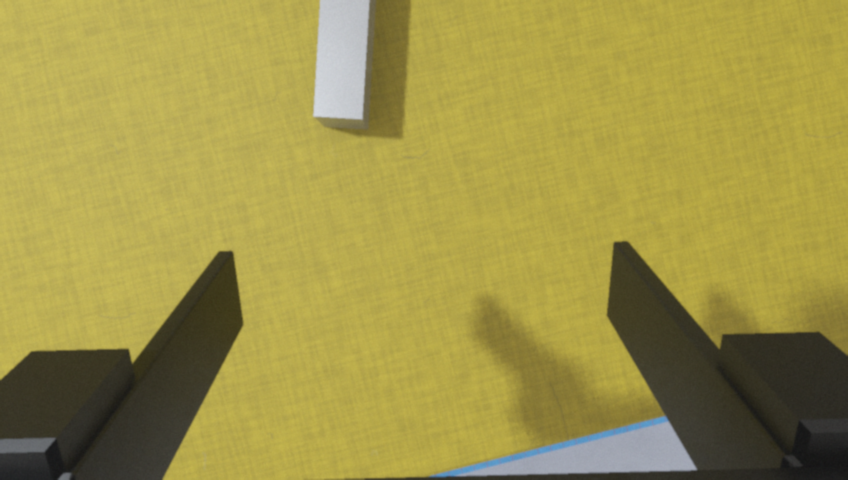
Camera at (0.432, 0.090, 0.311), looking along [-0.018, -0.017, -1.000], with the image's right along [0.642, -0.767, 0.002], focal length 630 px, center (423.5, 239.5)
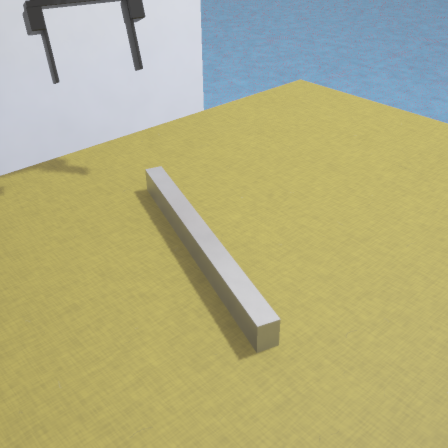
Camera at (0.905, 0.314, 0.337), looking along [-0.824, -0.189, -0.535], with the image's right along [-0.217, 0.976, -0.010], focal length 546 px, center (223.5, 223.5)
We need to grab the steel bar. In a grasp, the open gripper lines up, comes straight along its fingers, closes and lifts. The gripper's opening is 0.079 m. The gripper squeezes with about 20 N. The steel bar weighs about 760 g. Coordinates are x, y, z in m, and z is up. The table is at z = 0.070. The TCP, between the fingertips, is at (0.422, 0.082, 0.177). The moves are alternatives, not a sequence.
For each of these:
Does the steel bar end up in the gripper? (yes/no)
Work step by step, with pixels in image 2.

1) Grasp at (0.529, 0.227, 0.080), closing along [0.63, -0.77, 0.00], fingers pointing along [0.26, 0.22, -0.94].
Open fingertips: (179, 249) and (262, 225)
Their height above the table: 0.010 m
Way in: clear.
The fingers overlap it by 0.018 m from their tips.
Width at the pads: 0.016 m
Once gripped, the pads press on it head-on.
Weight: about 760 g
Center of mass: (199, 240)
The pads can hold that.
Answer: yes

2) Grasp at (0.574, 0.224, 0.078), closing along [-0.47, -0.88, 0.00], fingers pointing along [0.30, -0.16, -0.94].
Open fingertips: (170, 251) and (245, 290)
Their height above the table: 0.008 m
Way in: a finger hits the steel bar at (245, 275).
Answer: no

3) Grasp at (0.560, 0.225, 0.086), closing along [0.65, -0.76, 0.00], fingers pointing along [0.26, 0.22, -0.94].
Open fingertips: (165, 266) and (253, 238)
Their height above the table: 0.016 m
Way in: clear.
The fingers overlap it by 0.011 m from their tips.
Width at the pads: 0.017 m
Once gripped, the pads press on it head-on.
Weight: about 760 g
Center of mass: (199, 240)
The pads can hold that.
Answer: yes
